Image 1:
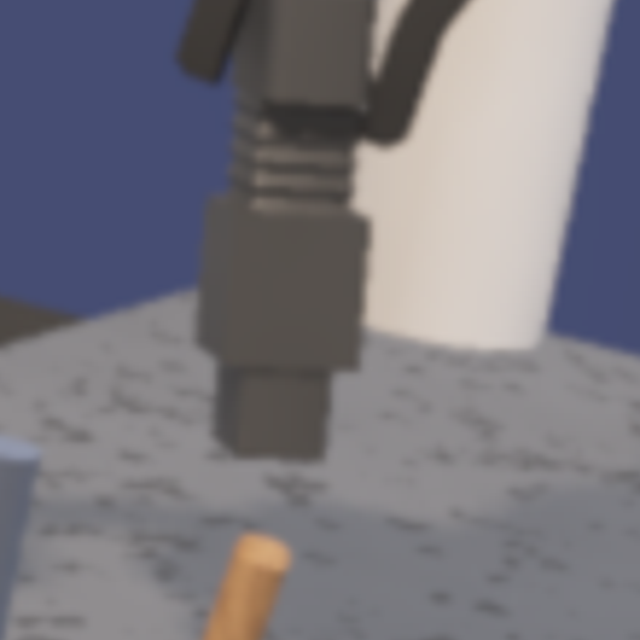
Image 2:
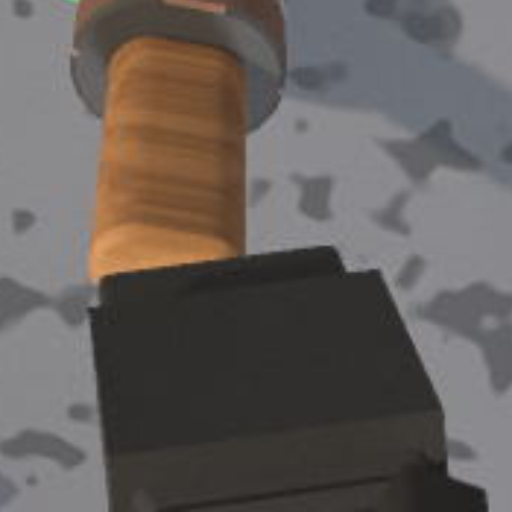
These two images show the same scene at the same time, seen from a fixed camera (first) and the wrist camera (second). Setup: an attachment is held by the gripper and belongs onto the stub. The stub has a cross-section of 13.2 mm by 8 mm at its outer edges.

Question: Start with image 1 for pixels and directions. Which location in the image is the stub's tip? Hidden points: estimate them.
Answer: [264, 548]
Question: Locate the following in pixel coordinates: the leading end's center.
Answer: [267, 450]
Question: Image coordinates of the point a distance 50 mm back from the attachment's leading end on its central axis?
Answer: [297, 105]
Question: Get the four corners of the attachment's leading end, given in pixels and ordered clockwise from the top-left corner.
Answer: [208, 437], [298, 442], [327, 464], [234, 458]
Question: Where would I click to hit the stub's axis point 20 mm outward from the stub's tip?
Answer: [309, 420]
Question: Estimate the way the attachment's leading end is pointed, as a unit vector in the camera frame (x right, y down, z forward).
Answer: [-0.07, 0.99, 0.11]
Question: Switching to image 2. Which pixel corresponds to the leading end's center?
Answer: [225, 339]
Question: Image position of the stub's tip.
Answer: [167, 276]
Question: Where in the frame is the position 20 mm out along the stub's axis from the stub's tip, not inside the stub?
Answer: [158, 437]
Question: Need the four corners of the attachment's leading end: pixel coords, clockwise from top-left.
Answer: [95, 273], [337, 241], [350, 404], [112, 437]
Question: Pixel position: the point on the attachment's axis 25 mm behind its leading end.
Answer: [267, 499]
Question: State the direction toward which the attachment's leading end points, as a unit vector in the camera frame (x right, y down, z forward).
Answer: [-0.14, -0.17, 0.98]
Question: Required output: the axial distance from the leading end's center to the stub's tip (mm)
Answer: 13 mm
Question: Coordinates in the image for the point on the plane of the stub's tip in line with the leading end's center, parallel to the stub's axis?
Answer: [226, 242]
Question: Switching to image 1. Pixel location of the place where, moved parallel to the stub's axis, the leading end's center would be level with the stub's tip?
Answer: [239, 531]
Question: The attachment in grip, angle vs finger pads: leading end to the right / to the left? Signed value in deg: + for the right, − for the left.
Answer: 14
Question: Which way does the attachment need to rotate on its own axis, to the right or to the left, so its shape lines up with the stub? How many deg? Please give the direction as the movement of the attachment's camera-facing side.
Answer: left, 17 deg
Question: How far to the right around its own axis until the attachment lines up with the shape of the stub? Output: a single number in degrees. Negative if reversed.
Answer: -17
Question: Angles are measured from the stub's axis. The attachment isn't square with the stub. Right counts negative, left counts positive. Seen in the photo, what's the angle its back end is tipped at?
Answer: 14°
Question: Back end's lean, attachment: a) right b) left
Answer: b
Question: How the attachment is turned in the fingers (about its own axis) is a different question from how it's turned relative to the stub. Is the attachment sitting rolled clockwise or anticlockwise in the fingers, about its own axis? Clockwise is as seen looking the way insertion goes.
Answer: anticlockwise
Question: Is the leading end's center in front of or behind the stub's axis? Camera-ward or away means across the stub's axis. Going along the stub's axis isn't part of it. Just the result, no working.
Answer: behind
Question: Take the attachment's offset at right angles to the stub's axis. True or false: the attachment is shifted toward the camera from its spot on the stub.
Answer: False
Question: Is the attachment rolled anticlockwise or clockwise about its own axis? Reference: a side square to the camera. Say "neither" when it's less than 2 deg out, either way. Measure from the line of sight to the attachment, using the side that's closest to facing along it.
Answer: anticlockwise
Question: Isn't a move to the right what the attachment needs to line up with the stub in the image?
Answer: Yes
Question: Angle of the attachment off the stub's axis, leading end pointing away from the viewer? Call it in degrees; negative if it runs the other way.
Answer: -4
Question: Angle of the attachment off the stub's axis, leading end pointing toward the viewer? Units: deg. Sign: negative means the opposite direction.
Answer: 4
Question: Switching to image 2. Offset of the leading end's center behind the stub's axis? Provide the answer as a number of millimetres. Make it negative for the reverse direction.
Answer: -3
